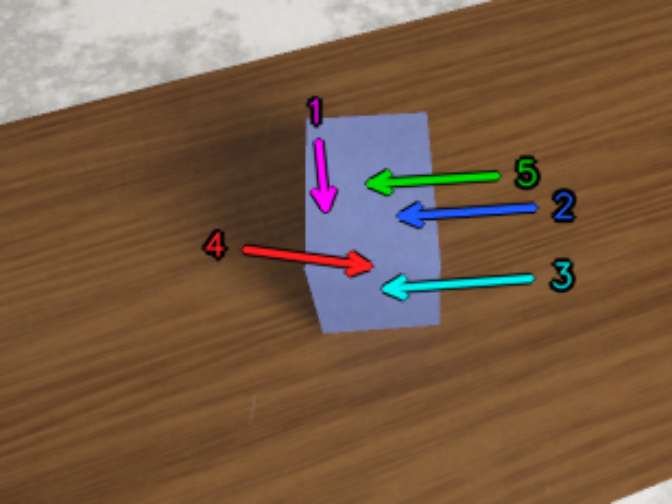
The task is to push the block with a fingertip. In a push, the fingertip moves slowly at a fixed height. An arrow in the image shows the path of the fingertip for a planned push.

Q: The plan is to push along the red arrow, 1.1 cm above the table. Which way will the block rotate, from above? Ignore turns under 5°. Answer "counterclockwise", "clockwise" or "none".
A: counterclockwise

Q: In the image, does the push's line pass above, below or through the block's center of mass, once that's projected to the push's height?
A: Below it

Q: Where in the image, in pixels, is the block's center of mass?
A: (374, 224)

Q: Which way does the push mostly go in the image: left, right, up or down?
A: right

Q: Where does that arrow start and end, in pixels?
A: From (245, 249) to (367, 266)
